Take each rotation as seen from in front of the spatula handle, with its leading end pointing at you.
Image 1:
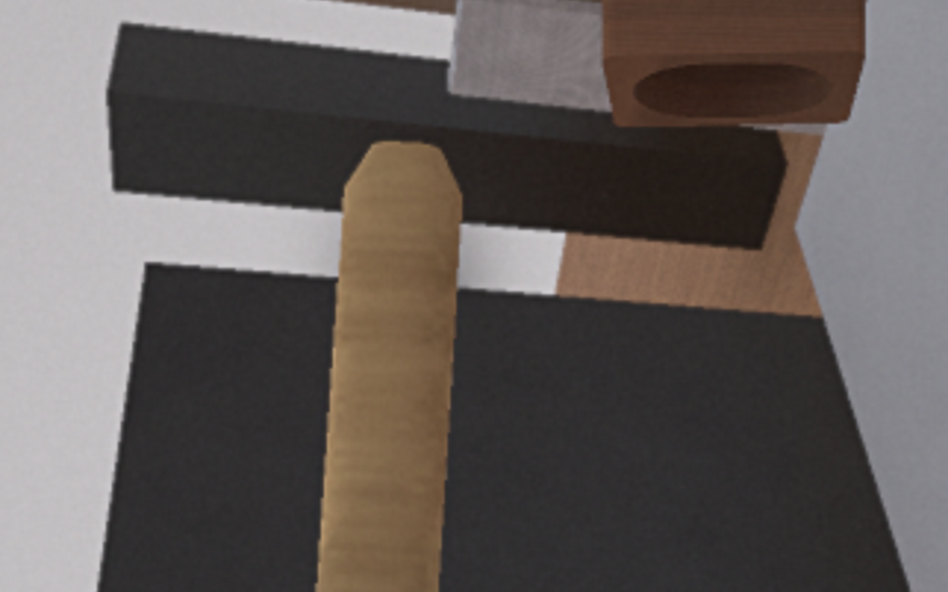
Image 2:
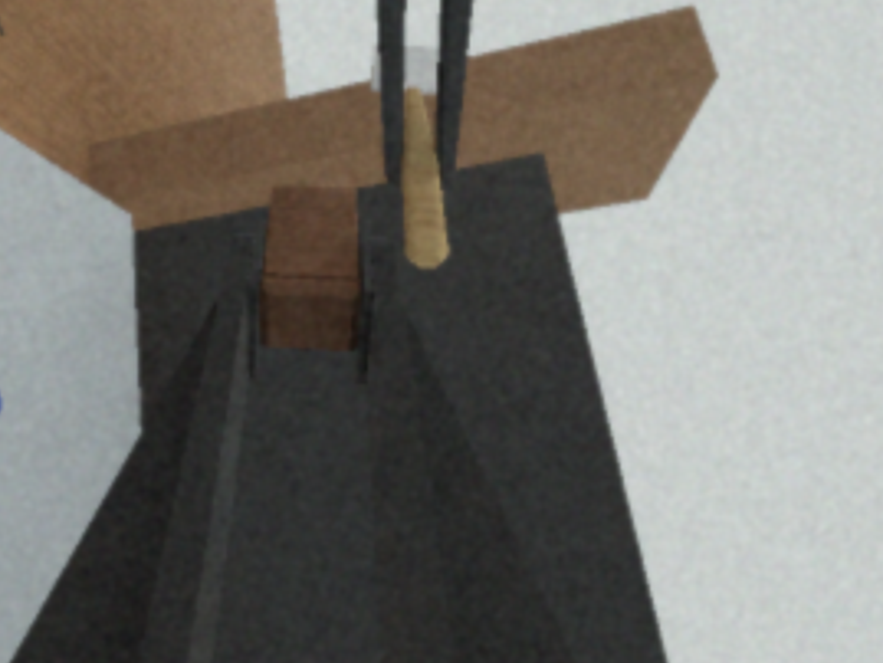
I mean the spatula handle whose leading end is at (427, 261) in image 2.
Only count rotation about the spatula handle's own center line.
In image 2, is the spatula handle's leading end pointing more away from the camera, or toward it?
toward
